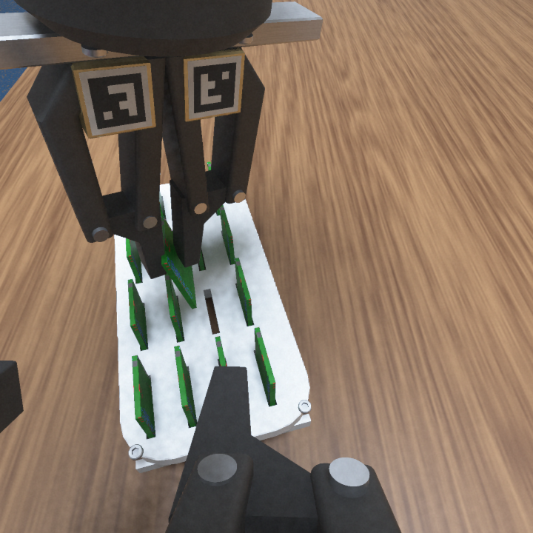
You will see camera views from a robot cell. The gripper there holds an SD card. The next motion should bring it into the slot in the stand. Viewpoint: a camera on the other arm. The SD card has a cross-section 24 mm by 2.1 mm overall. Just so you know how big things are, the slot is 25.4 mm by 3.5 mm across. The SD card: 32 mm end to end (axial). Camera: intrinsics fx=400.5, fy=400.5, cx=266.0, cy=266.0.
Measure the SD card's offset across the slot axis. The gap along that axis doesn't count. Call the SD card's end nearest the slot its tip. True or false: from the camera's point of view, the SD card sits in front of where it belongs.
False

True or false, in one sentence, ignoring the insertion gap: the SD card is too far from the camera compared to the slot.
True, it is too far from the camera.

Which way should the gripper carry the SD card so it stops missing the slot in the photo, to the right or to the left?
It should carry it to the right.

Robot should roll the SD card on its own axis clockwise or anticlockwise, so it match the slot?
anticlockwise

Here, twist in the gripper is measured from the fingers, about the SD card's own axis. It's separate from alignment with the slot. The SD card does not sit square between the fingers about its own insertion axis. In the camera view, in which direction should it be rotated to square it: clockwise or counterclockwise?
Counterclockwise

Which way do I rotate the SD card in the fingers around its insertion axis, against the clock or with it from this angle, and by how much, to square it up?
Against the clock, 21°

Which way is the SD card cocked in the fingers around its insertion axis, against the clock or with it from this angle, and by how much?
With the clock, 21°

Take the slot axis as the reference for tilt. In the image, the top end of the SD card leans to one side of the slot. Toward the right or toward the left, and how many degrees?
Toward the left, 12°
